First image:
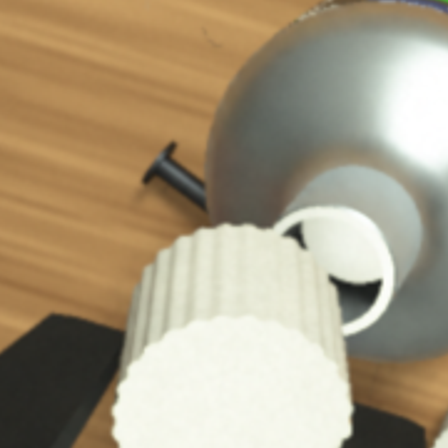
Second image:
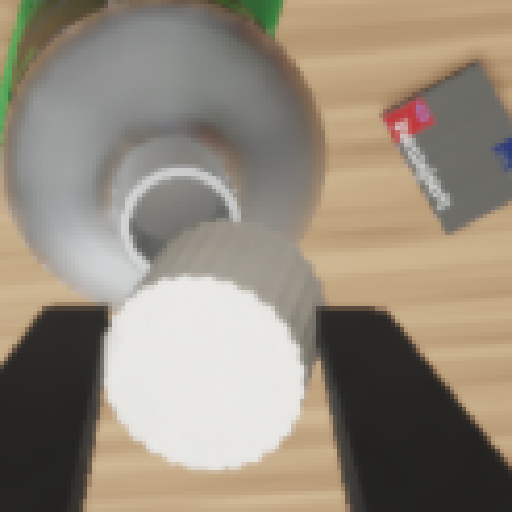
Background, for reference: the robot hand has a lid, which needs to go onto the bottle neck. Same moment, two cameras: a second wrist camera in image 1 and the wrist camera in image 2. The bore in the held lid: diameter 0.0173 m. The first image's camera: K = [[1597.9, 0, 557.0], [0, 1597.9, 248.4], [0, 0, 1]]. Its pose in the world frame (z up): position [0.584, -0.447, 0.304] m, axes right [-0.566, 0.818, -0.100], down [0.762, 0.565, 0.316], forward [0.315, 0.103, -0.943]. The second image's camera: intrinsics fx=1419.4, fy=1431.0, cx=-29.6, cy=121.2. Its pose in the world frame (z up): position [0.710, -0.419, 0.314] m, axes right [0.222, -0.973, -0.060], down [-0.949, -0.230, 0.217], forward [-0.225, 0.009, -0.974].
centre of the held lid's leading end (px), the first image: (235, 319)
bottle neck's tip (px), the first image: (326, 272)
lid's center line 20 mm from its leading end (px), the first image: (234, 417)
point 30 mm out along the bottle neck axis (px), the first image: (255, 371)
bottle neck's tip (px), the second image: (180, 225)
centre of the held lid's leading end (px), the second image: (234, 306)
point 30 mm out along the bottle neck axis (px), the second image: (202, 302)
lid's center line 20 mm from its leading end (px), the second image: (201, 371)
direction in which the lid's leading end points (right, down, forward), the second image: [0.34, -0.22, 0.91]
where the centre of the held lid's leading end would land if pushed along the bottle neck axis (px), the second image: (211, 241)
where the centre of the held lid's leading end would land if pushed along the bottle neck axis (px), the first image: (298, 242)
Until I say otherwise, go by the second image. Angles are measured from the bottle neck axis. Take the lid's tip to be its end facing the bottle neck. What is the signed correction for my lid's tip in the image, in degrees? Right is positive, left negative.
-16°
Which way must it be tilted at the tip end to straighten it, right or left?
left
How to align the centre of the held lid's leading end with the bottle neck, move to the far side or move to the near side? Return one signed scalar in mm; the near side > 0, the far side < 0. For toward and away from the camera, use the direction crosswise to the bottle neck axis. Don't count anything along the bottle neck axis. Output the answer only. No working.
3.4
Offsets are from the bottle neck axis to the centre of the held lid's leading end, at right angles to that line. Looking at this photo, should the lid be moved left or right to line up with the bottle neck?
It should be moved left.
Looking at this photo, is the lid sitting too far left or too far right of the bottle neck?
It's sitting too far right.
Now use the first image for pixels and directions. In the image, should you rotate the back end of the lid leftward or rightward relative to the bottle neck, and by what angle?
Leftward, 16°
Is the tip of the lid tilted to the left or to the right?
The tip is tilted to the left.
